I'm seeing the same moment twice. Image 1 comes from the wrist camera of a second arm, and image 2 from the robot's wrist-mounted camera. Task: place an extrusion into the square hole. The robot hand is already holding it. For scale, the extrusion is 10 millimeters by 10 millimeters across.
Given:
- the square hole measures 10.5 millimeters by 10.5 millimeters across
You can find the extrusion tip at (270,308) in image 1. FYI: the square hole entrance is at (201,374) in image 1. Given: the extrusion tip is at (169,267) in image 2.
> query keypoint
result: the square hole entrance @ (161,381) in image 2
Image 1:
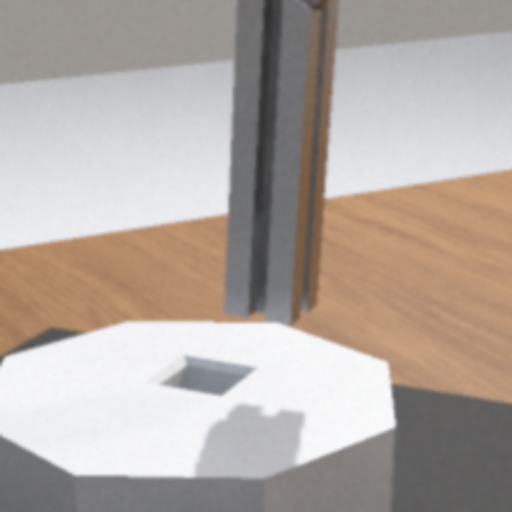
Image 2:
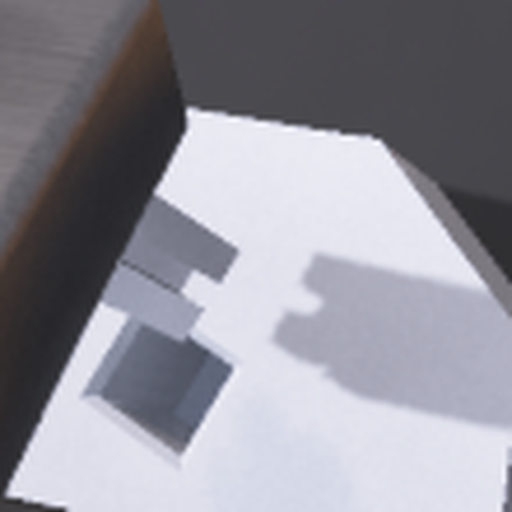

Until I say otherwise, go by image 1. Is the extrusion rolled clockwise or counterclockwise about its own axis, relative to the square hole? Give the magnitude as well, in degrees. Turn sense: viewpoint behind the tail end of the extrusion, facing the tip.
1 deg counterclockwise

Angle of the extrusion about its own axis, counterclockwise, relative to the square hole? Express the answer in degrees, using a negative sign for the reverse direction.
1

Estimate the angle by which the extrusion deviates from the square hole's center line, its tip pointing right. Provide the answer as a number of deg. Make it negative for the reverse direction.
-3

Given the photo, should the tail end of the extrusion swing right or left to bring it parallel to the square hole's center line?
left

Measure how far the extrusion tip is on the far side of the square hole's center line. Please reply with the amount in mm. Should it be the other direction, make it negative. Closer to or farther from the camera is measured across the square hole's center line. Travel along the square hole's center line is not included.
-4.6

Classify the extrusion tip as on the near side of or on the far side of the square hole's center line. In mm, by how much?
4.6 mm to the near side

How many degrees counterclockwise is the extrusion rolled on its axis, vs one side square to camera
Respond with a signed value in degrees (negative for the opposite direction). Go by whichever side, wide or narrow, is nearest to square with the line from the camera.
-22

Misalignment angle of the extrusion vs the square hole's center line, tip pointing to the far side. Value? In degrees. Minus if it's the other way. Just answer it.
1

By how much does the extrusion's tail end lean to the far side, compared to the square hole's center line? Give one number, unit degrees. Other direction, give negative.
-1

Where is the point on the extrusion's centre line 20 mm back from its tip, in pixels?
(278,169)

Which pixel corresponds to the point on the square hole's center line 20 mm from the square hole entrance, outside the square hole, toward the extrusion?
(200,242)

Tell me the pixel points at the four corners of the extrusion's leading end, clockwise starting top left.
(223,313), (252,292), (317,304), (289,326)

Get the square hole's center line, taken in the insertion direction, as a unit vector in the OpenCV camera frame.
[0.01, 0.92, 0.39]

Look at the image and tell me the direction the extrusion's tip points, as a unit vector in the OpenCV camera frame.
[-0.04, 0.91, 0.41]

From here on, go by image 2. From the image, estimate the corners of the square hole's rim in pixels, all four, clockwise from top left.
(146,307), (231,366), (176,456), (93,394)

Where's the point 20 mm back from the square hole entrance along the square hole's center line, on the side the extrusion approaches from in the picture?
(69,355)

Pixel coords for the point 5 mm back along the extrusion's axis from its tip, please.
(148,255)

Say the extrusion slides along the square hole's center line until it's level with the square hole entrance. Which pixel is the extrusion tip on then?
(216,287)

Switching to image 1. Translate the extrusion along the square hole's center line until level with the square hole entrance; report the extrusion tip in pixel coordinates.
(270,386)

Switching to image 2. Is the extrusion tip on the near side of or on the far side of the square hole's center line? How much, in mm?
2.8 mm to the near side

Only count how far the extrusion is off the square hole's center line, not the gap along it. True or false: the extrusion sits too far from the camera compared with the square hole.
False
